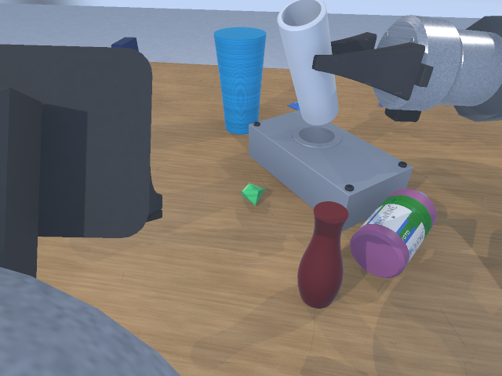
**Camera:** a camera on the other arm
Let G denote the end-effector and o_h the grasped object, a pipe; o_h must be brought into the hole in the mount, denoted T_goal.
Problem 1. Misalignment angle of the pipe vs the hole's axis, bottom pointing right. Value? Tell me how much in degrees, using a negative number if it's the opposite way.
11
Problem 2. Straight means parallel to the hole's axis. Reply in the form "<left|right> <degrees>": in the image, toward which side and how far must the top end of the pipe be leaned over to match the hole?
right 11
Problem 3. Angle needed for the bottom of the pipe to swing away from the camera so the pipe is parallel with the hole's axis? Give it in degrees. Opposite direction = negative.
-27
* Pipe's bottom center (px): (319, 110)
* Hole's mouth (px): (316, 134)
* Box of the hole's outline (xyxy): [298, 126, 334, 143]
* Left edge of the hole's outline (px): (298, 133)
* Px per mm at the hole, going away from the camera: 0.5
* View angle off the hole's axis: 63°
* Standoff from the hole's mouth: 21.6 mm
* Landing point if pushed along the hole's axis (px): (316, 134)
